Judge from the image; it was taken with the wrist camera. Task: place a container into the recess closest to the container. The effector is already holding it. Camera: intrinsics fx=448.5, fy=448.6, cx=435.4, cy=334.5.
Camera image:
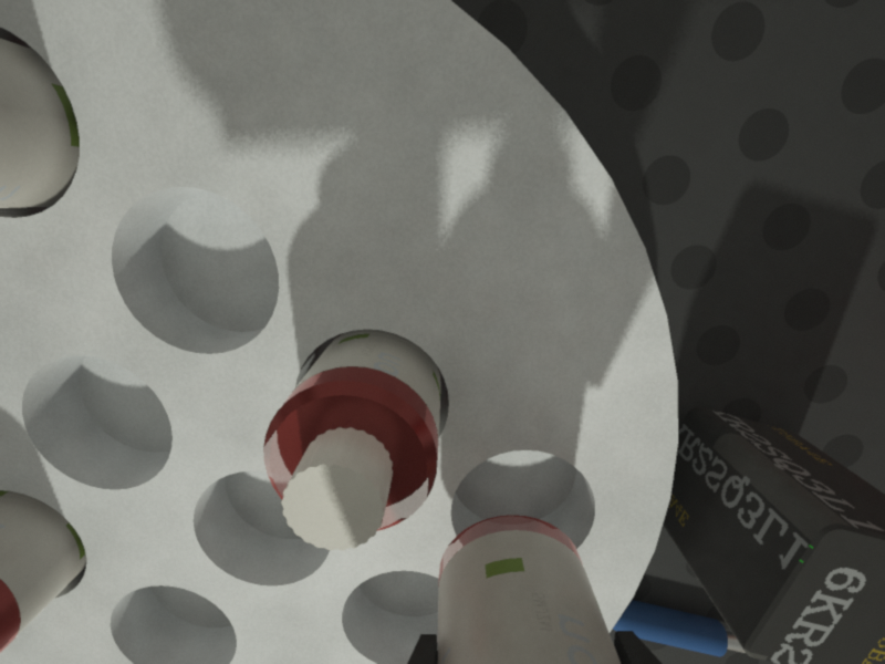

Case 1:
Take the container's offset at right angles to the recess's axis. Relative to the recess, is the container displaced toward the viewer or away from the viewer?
Away from the viewer
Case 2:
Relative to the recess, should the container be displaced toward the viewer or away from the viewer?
Toward the viewer
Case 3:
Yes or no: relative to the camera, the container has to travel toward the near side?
Yes
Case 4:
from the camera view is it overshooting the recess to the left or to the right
to the left
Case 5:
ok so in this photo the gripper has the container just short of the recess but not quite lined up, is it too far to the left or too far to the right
too far to the left
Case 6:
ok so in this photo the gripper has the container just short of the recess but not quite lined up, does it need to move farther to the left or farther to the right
farther to the right
